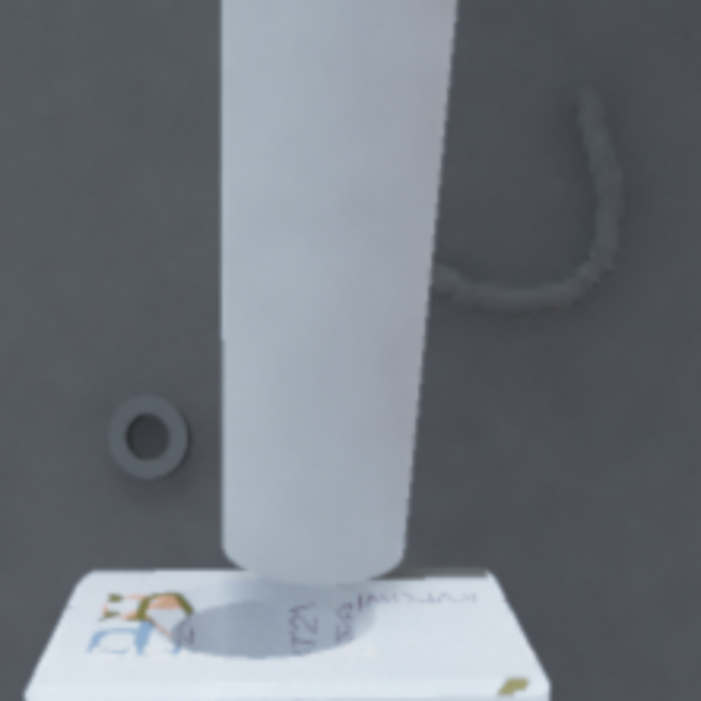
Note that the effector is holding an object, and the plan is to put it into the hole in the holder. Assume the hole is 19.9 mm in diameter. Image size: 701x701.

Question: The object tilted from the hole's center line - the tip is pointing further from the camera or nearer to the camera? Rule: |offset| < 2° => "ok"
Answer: Further
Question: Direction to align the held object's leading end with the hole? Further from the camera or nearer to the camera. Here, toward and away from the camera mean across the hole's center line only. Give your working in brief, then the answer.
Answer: Tip at [313, 545], hole at [262, 614]
Gap along the axis ≈ 5.0 mm
Pushed straight in, it lands at [313, 588]
Its miss has a component of 25.4 px further from the camera
Scale that way ≈ 3.19 px/mm
Offset = 25.4 / 3.19 = 8.0 mm
=> Nearer
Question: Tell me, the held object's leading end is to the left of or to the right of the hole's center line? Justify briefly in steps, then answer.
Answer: Tip at [313, 545], hole at [262, 614]
Gap along the axis ≈ 5.0 mm
Pushed straight in, it lands at [313, 588]
Its miss has a component of 51.2 px to the right
Scale that way ≈ 9.21 px/mm
Offset = 51.2 / 9.21 = 5.6 mm
=> Right
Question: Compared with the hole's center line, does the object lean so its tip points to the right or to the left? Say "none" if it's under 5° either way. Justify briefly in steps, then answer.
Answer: Tip at [313, 545]
30 mm back along its center line: [327, 248]
If it were straight, that would be at [312, 243]
The difference has a component of 13.2 px to the right
At about 10.49 px/mm, that's 13.2 / 10.49 = 1.3 mm
Its back end leans asin(1.3 / 30) = 2° that way, so its tip points to the left
=> none
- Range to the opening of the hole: 11.7 cm
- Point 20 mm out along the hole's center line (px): [257, 419]
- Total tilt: 7°
